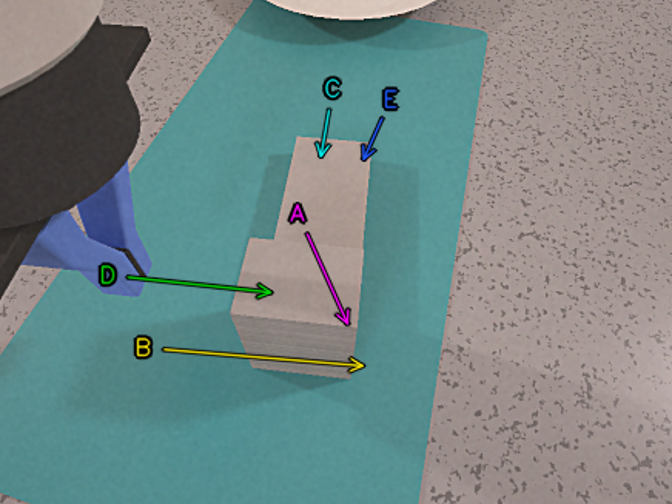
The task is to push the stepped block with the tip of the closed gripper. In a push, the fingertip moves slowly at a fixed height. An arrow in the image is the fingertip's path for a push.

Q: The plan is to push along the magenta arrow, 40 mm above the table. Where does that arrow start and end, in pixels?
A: From (307, 233) to (347, 323)

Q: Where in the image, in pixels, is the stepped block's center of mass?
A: (313, 264)

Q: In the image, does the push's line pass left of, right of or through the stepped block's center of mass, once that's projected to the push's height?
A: Through it

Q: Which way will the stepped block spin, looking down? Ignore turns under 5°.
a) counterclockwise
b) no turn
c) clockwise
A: b
